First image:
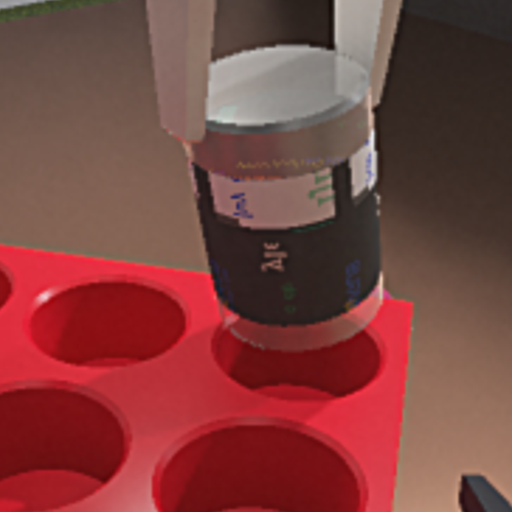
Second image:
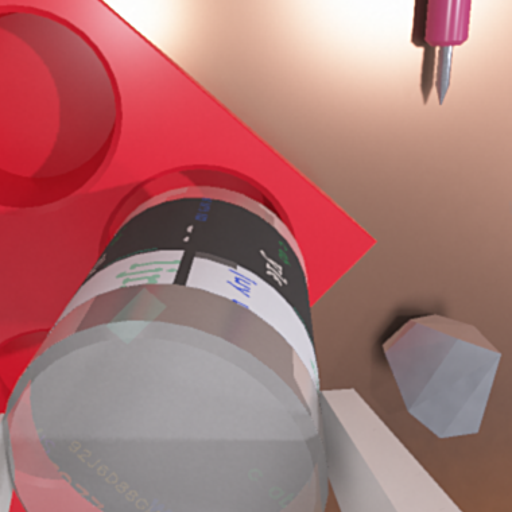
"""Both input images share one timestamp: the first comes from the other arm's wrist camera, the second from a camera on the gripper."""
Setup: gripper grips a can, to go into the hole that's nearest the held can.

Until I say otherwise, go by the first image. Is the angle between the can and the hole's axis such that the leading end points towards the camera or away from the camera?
Away

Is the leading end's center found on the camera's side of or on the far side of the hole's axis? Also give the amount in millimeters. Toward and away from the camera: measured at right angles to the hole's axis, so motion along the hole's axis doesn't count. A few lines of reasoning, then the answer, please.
The first image: leading end at (300, 298), hole at (299, 346)
The second image: leading end at (203, 279), hole at (197, 261)
Let g be the gap along the axis, d the offset away from the first image's camera, and s the offset to the right in the first image
s ≈ -1.1 mm
In the first image it looks 16.3 mm out along the axis: 0.82 g + 0.58 d = 16.3
In the second image it looks 5.5 mm out along the axis: 0.38 g - 0.6 d + 0.71 s = 5.5
Solving: g = 18.8 mm, d = 1.5 mm
Final answer: Far side, 1.5 mm
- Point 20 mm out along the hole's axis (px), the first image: (303, 298)
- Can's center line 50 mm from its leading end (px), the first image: (284, 173)
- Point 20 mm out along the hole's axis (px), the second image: (204, 287)
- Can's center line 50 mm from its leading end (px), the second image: (180, 375)
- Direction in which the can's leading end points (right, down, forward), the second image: [0.22, -0.30, 0.93]
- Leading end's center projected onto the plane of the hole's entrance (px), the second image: (197, 255)
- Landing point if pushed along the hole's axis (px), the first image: (296, 343)
